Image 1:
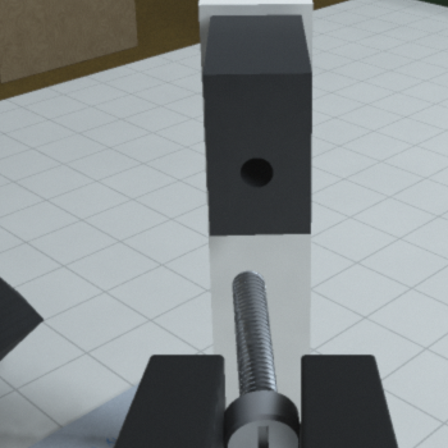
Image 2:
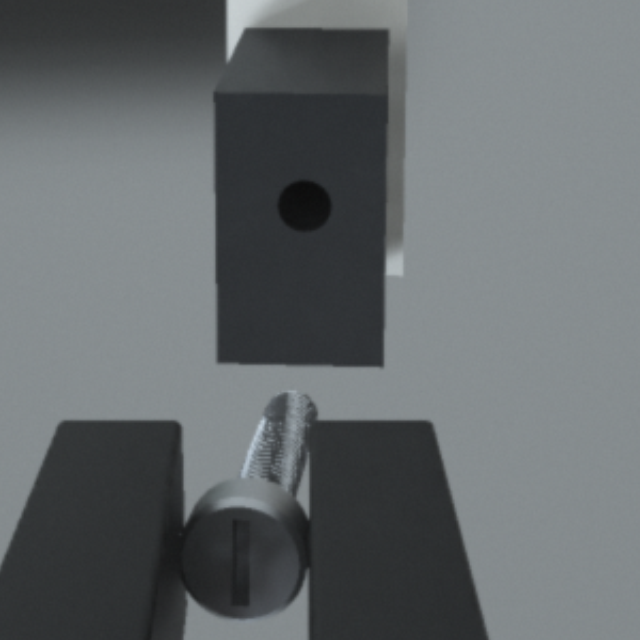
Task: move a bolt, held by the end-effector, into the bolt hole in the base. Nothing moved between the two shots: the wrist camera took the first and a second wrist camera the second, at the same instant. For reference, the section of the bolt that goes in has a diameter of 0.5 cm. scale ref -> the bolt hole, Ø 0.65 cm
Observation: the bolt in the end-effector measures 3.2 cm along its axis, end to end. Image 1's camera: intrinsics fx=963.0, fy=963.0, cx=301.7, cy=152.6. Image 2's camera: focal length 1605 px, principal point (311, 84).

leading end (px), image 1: (248, 283)
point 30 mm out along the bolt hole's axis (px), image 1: (258, 248)
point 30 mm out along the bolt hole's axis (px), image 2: (288, 294)
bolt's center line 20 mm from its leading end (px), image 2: (263, 498)
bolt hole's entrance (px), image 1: (256, 172)
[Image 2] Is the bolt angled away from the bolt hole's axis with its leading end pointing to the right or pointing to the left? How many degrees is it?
4° right
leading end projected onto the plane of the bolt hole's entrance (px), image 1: (248, 151)
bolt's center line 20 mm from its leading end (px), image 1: (256, 376)
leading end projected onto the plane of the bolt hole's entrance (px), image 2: (317, 243)
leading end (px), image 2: (292, 414)
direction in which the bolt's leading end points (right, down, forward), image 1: [-0.10, -0.49, 0.86]
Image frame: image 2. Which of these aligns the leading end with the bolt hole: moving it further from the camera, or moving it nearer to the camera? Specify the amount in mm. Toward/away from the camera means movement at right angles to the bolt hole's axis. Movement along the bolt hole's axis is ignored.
4 mm nearer
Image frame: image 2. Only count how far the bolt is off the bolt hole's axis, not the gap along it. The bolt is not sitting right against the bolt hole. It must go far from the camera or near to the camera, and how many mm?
Near to the camera, by 4 mm.
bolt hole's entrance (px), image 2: (304, 206)
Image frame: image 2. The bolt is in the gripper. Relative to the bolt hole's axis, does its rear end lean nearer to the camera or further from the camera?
nearer
